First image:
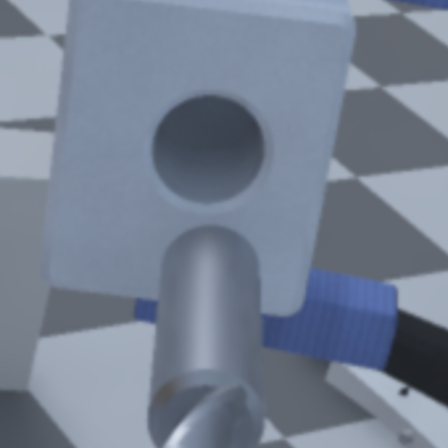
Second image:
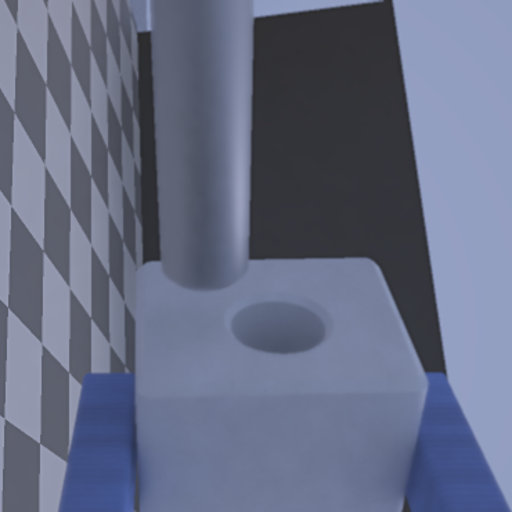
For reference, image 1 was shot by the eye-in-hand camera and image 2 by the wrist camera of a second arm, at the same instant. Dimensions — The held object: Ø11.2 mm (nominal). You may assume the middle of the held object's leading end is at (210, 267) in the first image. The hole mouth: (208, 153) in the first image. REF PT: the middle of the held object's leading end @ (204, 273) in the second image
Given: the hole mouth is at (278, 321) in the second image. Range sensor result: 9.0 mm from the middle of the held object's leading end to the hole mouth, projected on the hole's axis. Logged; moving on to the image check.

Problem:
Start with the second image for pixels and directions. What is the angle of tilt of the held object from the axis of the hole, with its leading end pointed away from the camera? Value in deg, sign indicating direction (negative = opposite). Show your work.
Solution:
If it were straight, the held object would be seen about 59° from end-on
It's seen about 60° from end-on
Its rear end leans 60 - 59 = 1° further from the camera, so its leading end points nearer to the camera
=> -1

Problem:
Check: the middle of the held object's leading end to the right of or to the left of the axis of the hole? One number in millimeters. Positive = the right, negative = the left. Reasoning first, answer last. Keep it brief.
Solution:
Leading end at (204, 273), hole at (278, 321)
Gap along the axis ≈ 9.0 mm
Pushed straight in, it lands at (203, 330)
Its miss has a component of 74.1 px to the left
Scale that way ≈ 7.32 px/mm
Offset = 74.1 / 7.32 = 10.1 mm
=> -10.1

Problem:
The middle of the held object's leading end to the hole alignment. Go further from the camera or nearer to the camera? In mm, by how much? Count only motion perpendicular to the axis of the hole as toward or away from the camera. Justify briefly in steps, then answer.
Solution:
The second image: leading end at (204, 273), hole at (278, 321)
The first image: leading end at (210, 267), hole at (208, 153)
Let g be the gap along the axis, d the offset away from the second image's camera, and s the offset to the right in the second image
s ≈ -10.1 mm
In the second image it looks 5.5 mm out along the axis: 0.83 g + 0.56 d + 0.03 s = 5.5
In the first image it looks -0.2 mm across the axis (right is positive): -0.95 d + 0.3 s = -0.2
Solving: g = 9.0 mm, d = -3.0 mm
=> 3.0 mm further

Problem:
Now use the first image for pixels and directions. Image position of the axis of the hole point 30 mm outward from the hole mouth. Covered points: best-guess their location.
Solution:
(211, 248)

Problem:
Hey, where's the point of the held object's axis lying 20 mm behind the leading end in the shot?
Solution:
(208, 344)

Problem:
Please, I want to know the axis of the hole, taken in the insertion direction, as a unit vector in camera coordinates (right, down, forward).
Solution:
[0.08, -0.47, 0.88]

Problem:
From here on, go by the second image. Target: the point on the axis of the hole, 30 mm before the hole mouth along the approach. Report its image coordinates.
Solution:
(294, 112)

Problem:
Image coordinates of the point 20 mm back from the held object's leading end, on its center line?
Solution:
(203, 125)

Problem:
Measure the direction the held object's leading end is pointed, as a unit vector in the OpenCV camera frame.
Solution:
[0.02, 0.83, 0.56]

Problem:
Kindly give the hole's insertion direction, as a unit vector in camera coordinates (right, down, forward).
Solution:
[0.00, 0.82, 0.58]

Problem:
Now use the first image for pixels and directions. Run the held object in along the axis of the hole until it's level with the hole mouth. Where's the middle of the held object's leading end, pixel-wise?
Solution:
(209, 238)
